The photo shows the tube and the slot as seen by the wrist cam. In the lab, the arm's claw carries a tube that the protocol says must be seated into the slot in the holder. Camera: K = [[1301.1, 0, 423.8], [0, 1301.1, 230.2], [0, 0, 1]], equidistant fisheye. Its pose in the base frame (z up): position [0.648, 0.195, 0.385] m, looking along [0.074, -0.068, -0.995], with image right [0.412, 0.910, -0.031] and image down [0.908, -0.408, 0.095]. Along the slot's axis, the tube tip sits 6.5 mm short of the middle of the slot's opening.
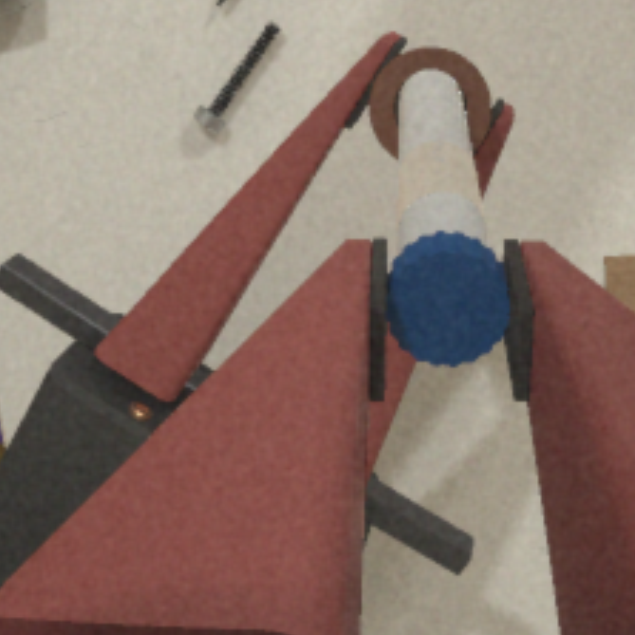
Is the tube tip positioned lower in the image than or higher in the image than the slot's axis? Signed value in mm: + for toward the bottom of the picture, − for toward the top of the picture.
-1.7
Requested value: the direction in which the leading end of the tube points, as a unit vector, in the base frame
[-0.25, 0.06, -0.97]
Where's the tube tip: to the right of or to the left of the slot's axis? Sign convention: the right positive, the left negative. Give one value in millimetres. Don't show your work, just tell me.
0.1
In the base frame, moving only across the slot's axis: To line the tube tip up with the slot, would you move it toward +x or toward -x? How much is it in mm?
+x, 1.5 mm
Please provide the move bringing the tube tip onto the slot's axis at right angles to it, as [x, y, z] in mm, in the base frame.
[1.5, -0.8, 0.0]
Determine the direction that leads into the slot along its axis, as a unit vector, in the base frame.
[-0.02, -0.02, -1.00]
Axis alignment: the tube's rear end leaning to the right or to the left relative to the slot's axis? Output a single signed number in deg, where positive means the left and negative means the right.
-1
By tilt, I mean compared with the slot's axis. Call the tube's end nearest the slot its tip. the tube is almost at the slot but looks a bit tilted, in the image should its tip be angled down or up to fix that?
its tip should be angled down.
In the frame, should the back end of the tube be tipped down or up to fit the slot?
up
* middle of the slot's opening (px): (430, 108)
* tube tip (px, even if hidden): (430, 98)
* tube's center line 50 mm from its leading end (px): (438, 191)
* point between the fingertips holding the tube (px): (444, 280)
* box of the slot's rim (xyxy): [393, 71, 467, 145]
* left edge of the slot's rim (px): (393, 108)
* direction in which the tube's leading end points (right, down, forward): [-0.02, -0.34, 0.94]
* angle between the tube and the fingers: 0 degrees
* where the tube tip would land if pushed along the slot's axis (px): (430, 98)
